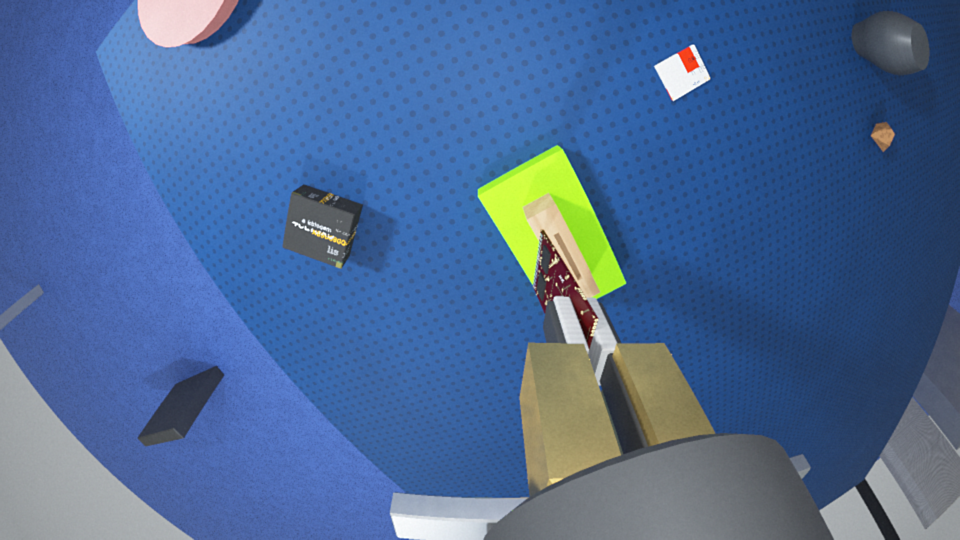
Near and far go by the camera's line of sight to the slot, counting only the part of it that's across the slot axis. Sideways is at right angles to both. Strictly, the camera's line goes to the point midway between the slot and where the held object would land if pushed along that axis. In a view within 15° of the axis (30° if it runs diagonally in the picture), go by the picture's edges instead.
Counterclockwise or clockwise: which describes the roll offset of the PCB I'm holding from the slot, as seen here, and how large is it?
Clockwise, 34°.
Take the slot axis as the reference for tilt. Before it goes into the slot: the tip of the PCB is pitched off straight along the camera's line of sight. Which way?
Toward the lens
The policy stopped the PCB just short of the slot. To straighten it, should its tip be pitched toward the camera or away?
Its tip should be pitched away from the camera.
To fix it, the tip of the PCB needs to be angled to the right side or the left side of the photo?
It needs to be angled to the right side.
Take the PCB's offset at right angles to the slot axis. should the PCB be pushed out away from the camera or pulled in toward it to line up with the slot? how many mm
pushed out away from the camera, 18 mm
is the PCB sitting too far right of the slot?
no
